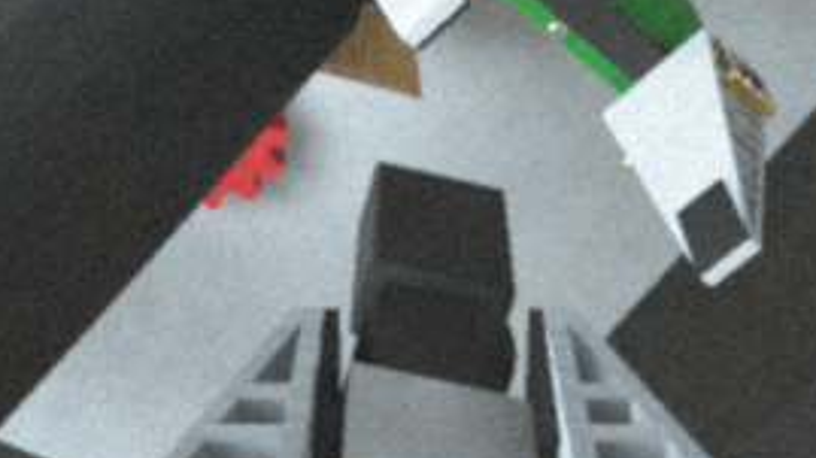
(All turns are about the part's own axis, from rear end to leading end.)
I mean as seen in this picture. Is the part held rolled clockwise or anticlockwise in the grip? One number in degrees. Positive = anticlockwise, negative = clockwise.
-15
